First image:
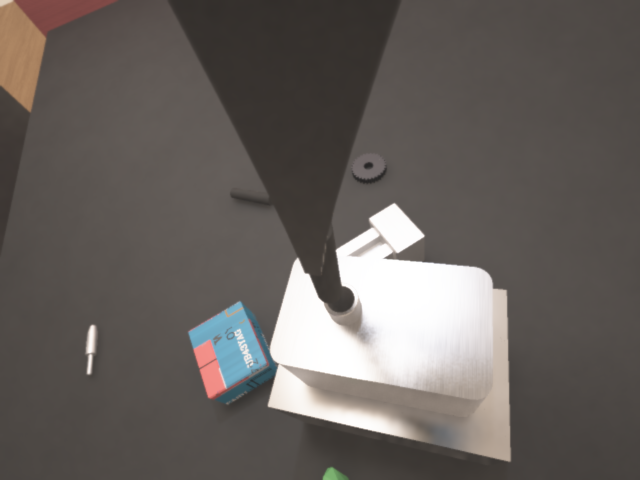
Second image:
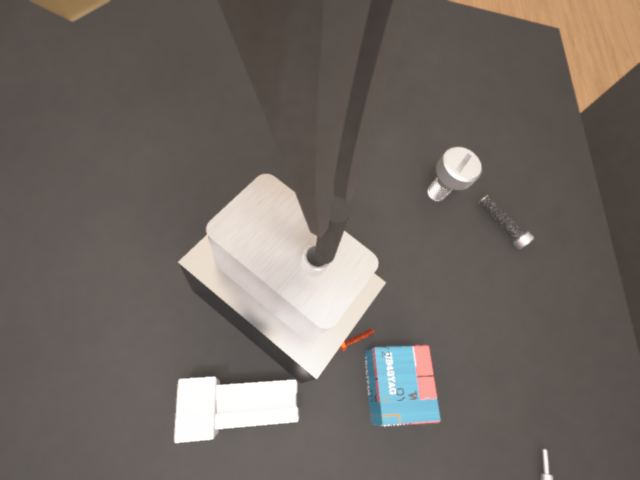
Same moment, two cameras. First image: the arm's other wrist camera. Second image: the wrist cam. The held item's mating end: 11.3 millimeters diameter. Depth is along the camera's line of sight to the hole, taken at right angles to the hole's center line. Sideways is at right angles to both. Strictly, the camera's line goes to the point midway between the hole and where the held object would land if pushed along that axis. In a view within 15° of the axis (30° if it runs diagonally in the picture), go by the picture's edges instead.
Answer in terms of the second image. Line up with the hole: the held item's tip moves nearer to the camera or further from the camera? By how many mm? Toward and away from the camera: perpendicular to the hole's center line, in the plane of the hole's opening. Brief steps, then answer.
The second image: lower end at (324, 254), hole at (317, 256)
The first image: lower end at (329, 291), hole at (340, 298)
Let g be the gap along the axis, d the offset away from the second image's camera, and s the offset to the right in the second image
s ≈ 3.1 mm
In the second image it looks 2.4 mm out along the axis: 0.39 g + 0.92 d - 0.02 s = 2.4
In the first image it looks 4.6 mm out along the axis: 0.42 g - 0.84 d + 0.35 s = 4.6
Solving: g = 7.4 mm, d = -0.5 mm
Answer: Further, 0.5 mm
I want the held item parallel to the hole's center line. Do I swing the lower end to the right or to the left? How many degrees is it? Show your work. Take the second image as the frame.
Lower end at (324, 254)
30 mm back along its center line: (331, 227)
If it were straight, that would be at (337, 230)
The difference has a component of 6.8 px to the left
At about 2.28 px/mm, that's 6.8 / 2.28 = 3.0 mm
Its back end leans asin(3.0 / 30) = 6° that way, so its lower end points to the right
Answer: Left, 6°
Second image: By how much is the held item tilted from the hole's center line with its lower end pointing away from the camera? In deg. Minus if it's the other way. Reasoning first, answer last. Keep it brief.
If it were straight, the held item would be seen about 23° from end-on
It's seen about 24° from end-on
Its back end leans 24 - 23 = 1° further from the camera, so its lower end points nearer to the camera
Answer: -1
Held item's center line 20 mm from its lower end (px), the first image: (323, 268)
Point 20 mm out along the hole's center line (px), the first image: (330, 277)
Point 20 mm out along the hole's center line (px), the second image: (324, 241)
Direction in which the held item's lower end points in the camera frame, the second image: [-0.09, 0.44, 0.90]
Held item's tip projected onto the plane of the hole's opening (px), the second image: (322, 259)
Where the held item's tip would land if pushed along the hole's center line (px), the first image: (333, 298)
